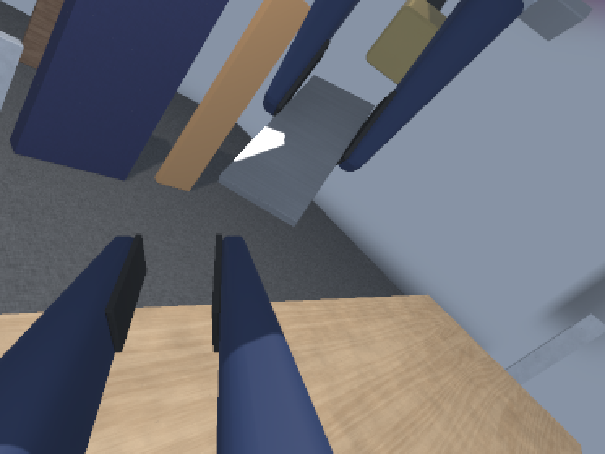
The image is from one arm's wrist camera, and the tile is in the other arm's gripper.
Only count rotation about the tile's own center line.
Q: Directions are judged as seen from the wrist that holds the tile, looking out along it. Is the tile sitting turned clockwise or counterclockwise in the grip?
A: clockwise

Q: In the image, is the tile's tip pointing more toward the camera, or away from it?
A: toward

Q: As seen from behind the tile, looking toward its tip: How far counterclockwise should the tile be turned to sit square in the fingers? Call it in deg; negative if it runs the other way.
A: +12
